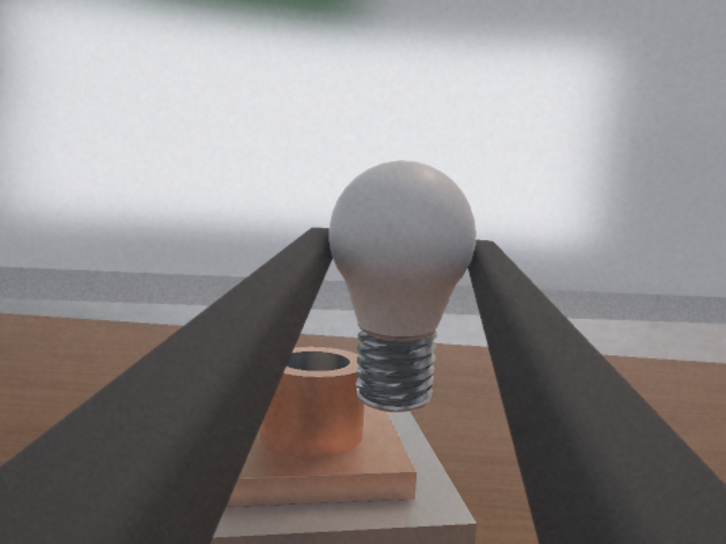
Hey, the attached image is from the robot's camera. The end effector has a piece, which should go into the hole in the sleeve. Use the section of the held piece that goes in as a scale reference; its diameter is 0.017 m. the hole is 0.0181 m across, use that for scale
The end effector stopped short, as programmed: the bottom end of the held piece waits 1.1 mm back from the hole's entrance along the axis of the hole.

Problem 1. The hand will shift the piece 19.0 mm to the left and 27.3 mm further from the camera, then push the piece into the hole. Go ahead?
No. Tilt the piece's upper end 7 degrees further from the camera, pivoting on its bottom. Then make that move, and push it straight in.

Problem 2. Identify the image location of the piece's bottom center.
[394, 395]

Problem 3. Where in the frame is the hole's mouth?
[315, 360]

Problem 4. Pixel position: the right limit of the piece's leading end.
[429, 396]

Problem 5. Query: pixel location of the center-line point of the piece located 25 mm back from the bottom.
[399, 285]

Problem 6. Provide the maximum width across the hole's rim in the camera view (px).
70

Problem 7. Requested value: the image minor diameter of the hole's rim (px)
20

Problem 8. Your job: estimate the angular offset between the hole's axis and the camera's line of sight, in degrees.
74

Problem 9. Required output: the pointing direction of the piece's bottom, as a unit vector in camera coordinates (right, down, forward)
[-0.05, 0.96, 0.27]

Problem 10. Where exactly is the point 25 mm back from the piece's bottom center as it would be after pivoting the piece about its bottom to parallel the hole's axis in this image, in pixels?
[401, 282]

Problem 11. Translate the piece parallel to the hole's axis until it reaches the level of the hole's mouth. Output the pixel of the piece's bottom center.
[393, 400]
